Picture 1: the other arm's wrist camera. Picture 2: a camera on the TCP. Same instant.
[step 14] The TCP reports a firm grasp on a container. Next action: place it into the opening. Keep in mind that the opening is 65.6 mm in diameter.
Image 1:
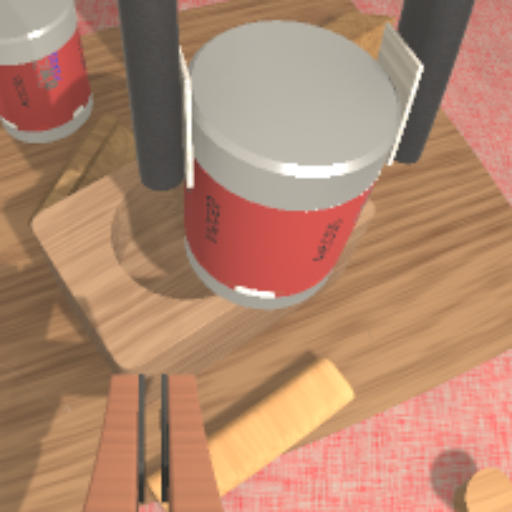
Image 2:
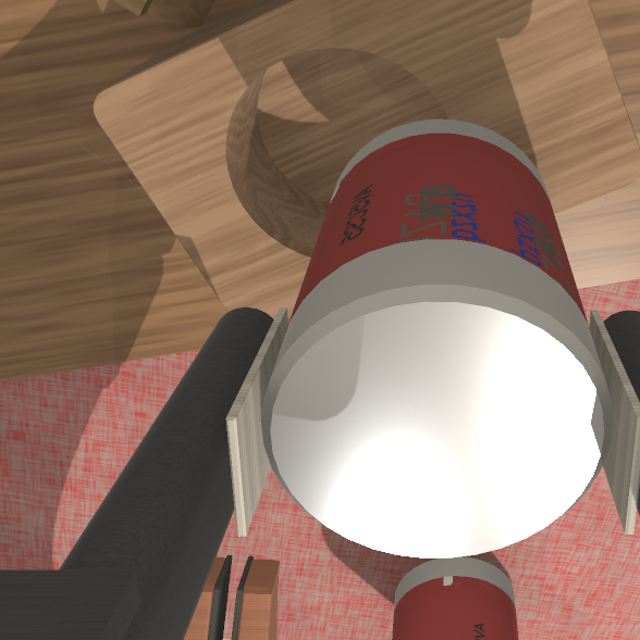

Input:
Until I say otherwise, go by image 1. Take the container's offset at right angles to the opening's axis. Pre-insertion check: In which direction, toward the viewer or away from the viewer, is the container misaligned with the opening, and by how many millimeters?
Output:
Toward the viewer, 6 mm
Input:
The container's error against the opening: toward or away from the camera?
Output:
Toward
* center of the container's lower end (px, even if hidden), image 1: x=261, y=240
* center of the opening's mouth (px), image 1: x=187, y=229
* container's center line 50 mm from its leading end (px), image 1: x=278, y=166
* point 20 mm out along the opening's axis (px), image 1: x=187, y=203
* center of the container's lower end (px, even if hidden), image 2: x=441, y=221
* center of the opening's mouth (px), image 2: x=343, y=163
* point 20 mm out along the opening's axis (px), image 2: x=333, y=191
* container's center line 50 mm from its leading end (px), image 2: x=440, y=319
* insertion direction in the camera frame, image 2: [-0.03, -0.43, 0.90]
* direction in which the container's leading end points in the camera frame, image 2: [-0.03, -0.43, 0.90]
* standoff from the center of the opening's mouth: 8 mm
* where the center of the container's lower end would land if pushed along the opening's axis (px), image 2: x=441, y=210
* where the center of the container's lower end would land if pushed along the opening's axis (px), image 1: x=259, y=249
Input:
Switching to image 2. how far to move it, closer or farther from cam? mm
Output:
closer, 10 mm
